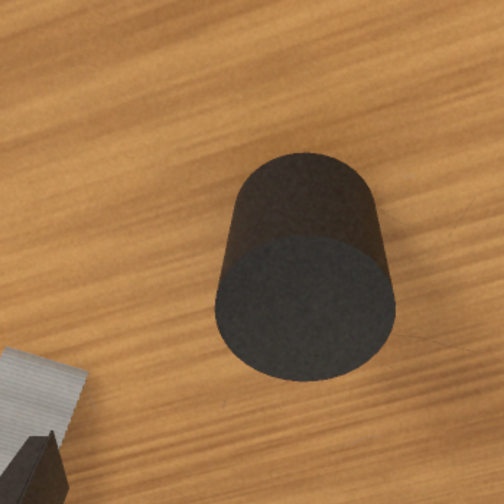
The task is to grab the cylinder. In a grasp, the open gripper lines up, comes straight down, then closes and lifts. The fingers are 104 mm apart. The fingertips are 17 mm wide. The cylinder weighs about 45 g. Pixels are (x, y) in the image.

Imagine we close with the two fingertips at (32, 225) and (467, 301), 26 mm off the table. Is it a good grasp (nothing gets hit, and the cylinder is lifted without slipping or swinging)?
Yes
